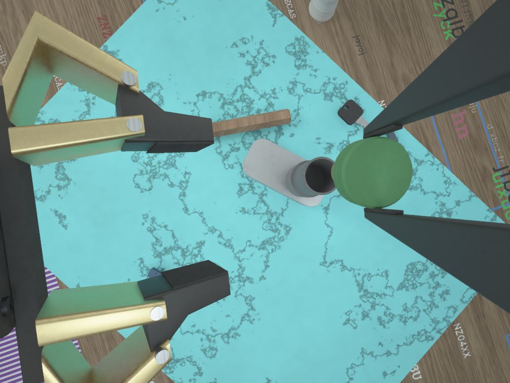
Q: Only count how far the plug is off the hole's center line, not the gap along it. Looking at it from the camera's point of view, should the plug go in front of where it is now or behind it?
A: front
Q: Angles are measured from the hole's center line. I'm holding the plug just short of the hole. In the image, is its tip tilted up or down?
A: Up
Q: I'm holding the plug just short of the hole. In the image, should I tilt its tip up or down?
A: Down
